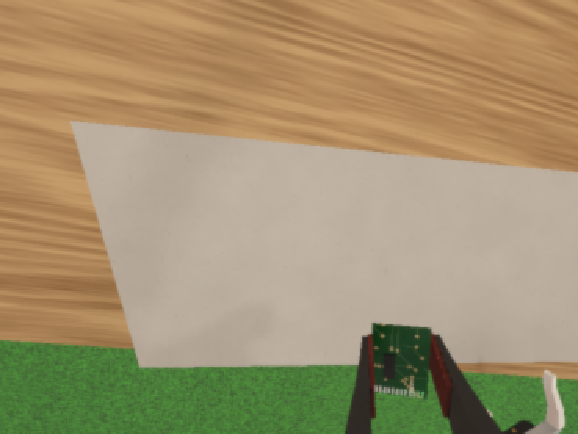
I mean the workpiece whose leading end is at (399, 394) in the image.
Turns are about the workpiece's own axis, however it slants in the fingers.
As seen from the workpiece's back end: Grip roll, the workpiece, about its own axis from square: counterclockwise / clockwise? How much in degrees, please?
11° clockwise

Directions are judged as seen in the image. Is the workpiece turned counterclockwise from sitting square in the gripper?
No

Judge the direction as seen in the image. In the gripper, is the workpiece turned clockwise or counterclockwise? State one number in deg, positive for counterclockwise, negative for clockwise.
-11

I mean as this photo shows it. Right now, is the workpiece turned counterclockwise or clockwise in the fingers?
Clockwise
